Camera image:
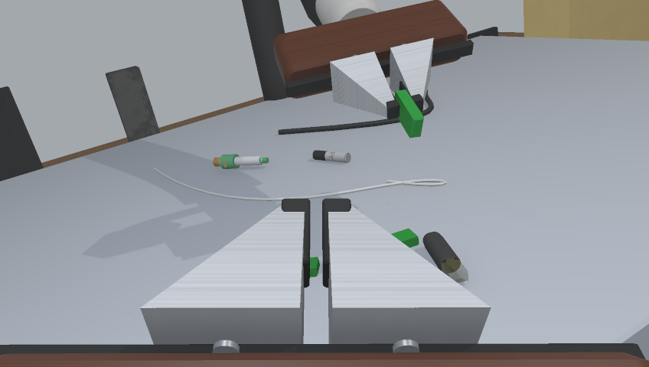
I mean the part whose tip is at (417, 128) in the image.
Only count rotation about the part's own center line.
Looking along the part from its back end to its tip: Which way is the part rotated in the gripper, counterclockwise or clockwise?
Counterclockwise
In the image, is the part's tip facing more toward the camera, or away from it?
Toward
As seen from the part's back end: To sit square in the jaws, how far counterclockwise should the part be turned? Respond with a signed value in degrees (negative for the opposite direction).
-7
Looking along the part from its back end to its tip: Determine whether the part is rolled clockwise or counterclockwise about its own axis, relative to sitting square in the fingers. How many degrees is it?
Counterclockwise, 7 degrees
